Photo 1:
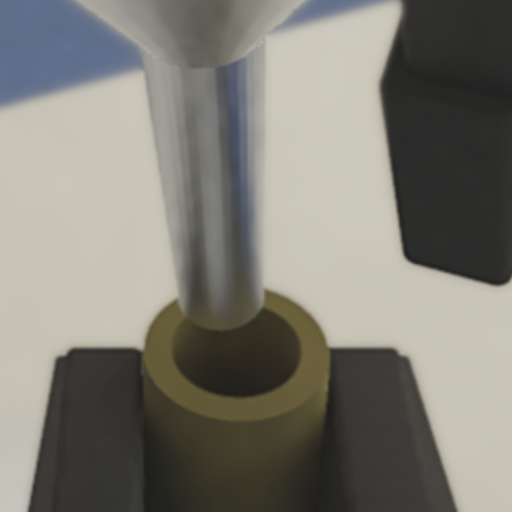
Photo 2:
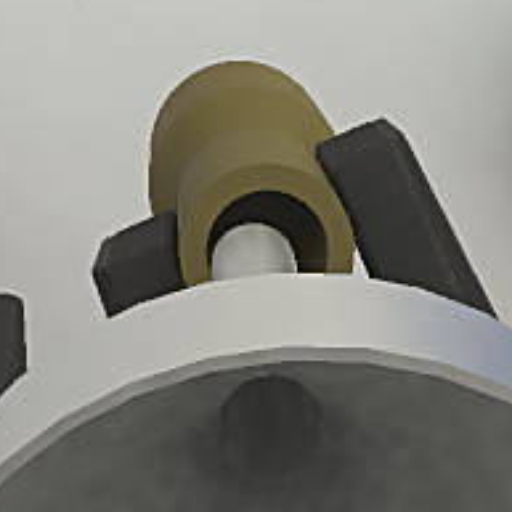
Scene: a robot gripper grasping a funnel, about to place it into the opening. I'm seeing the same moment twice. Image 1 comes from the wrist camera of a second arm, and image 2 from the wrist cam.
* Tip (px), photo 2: [253, 263]
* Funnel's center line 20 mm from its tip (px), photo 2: [263, 354]
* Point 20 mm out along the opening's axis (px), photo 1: [243, 178]
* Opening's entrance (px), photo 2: [267, 251]
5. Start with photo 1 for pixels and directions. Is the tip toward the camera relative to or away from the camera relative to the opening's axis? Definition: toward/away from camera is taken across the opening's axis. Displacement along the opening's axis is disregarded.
Away
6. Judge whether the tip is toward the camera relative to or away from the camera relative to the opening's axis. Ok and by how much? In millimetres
1 mm away
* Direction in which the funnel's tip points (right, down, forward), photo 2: [-0.02, -0.15, 0.99]
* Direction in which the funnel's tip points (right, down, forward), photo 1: [0.07, 0.76, 0.65]
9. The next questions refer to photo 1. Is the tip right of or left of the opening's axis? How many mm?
2 mm left
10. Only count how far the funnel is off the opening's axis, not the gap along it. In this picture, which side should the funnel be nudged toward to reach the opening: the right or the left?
It should be nudged toward the right.
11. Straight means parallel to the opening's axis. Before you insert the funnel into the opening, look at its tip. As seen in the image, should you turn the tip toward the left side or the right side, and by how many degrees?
The left side, 4 degrees
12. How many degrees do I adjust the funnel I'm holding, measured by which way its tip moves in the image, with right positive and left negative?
-4°
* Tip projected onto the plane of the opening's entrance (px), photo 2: [250, 250]
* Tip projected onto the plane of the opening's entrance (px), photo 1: [219, 341]
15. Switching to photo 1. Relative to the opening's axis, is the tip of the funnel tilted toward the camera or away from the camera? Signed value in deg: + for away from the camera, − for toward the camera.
9
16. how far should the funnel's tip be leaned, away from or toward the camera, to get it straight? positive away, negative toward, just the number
-9°
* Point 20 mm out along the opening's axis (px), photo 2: [280, 299]
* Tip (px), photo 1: [220, 294]
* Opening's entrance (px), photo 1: [236, 347]
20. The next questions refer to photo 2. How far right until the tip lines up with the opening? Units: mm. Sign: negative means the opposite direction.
2
